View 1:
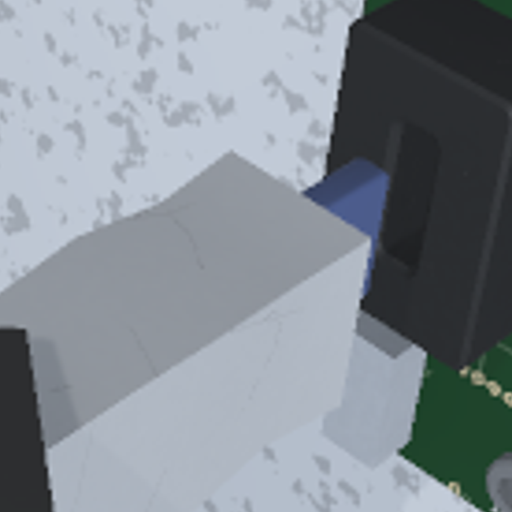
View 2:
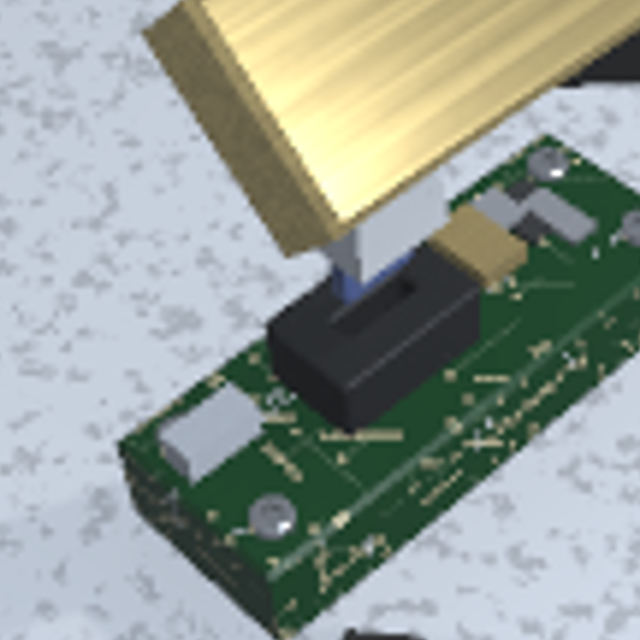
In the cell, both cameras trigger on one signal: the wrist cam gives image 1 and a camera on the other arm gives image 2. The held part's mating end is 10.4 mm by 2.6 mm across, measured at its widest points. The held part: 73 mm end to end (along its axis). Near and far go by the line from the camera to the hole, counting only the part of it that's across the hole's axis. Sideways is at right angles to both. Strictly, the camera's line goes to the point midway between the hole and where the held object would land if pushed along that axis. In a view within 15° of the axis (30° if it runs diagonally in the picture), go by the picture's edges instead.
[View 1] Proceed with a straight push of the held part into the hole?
Yes. It's lined up and straight, so slide it straight in.
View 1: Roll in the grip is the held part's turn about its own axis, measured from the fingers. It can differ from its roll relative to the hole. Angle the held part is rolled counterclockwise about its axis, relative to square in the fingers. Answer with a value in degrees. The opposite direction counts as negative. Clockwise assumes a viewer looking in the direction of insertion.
0
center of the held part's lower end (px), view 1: (363,226)
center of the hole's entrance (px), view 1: (404,198)
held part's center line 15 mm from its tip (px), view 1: (217,320)
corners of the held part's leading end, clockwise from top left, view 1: (360,156), (389,174), (366,295), (338,277)
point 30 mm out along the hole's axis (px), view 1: (102,392)
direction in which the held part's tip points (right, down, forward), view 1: [0.67, -0.23, 0.71]
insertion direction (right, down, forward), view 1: [0.67, -0.23, 0.71]
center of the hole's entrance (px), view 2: (373,303)
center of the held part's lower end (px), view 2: (372,275)
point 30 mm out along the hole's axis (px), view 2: (359,112)
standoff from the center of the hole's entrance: 4.9 mm
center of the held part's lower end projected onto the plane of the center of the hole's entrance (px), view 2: (374,303)
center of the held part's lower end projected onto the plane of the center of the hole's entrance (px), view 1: (406,198)
